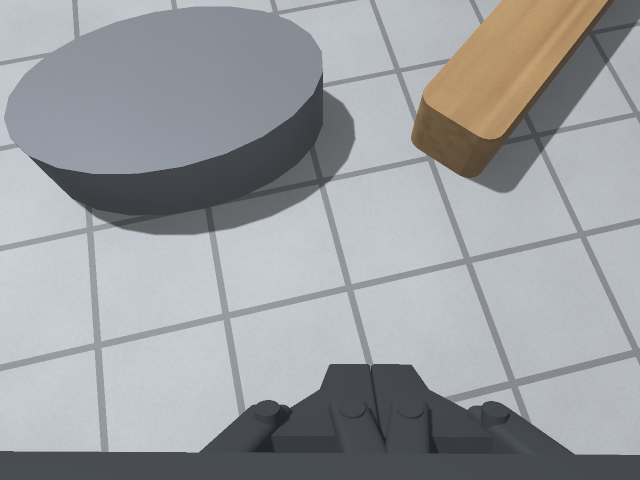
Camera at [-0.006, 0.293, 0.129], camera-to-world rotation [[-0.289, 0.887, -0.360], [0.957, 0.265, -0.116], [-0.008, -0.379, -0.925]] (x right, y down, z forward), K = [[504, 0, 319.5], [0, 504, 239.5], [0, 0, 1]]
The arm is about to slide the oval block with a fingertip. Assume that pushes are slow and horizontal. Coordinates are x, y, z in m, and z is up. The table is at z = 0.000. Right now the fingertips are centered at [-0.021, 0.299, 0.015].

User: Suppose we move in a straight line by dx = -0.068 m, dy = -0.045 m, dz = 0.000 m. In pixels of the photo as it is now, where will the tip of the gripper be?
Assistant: [274, 92]

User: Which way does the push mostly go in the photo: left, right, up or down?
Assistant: up

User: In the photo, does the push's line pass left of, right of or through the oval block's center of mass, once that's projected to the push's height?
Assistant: Right of it

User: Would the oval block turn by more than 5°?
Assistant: Yes

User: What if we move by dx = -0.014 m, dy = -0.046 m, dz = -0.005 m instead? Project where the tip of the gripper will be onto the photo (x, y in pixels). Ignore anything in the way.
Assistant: [205, 275]

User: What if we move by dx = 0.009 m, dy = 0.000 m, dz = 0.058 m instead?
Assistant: [394, 405]

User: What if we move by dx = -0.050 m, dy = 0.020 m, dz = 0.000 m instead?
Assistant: [497, 210]

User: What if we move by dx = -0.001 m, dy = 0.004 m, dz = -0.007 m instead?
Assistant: [386, 391]
